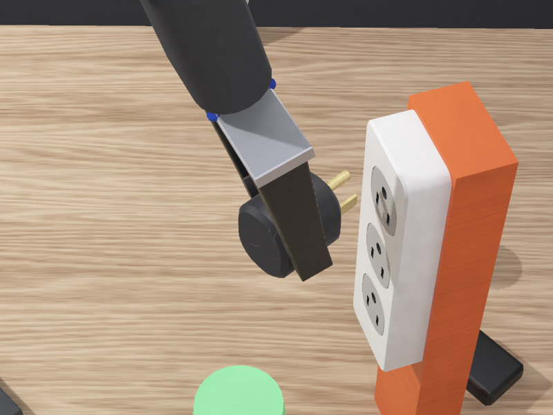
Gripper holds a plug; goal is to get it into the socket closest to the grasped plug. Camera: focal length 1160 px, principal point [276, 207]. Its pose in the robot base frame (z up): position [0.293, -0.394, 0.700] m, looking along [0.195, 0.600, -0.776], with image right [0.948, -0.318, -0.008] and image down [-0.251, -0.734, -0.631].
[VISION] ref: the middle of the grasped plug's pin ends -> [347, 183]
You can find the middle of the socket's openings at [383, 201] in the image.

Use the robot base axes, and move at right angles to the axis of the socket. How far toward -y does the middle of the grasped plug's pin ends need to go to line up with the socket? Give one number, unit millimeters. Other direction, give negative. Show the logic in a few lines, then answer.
Move toward the bottom of the picture ≈ 12.1 mm, along [0.00, -0.80, -0.61]
Move away from the viewer ≈ -5.1 mm, along [0.00, 0.61, -0.80]
y: 12.1 × -0.8 + -5.1 × 0.61 = -12.8 mm
Answer: 12.8
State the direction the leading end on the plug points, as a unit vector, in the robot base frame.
[0.92, 0.40, -0.02]
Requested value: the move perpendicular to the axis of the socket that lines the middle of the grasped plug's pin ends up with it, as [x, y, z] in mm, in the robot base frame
[0.0, -12.7, -3.2]
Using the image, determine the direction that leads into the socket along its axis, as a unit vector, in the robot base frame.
[1.00, 0.00, 0.00]
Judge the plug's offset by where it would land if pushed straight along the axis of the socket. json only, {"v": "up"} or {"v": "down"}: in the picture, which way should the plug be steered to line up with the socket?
{"v": "down"}
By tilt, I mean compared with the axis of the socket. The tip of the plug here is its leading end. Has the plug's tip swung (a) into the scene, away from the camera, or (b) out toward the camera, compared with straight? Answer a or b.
a
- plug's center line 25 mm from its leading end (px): [305, 211]
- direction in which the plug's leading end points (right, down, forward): [0.75, -0.51, 0.43]
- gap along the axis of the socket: 12.4 mm
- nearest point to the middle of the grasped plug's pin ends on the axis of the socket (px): [357, 208]
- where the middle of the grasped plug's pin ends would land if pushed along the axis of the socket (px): [373, 176]
